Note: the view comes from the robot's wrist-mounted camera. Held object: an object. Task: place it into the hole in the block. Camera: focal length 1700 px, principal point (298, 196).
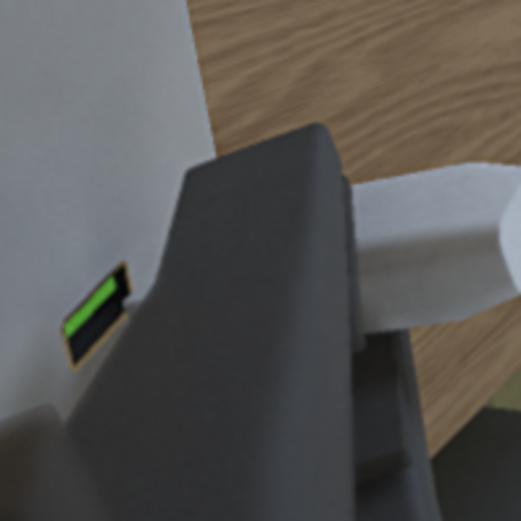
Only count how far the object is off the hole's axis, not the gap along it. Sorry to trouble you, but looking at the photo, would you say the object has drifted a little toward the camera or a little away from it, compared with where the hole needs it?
away

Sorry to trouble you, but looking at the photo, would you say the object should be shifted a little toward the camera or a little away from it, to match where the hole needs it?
toward

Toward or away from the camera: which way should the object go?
Toward the camera

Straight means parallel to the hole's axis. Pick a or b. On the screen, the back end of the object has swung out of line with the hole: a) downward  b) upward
b

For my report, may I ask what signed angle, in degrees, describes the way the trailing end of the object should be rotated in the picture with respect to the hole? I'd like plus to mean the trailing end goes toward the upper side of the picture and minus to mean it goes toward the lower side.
-12.3°

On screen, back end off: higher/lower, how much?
Higher, 12.3°

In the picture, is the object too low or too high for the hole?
It's too high in the picture.

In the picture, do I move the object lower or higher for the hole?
Move it lower in the picture.

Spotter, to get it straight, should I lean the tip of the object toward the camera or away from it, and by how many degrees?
Toward the camera, 5.7°

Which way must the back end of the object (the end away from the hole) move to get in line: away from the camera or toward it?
Away from the camera
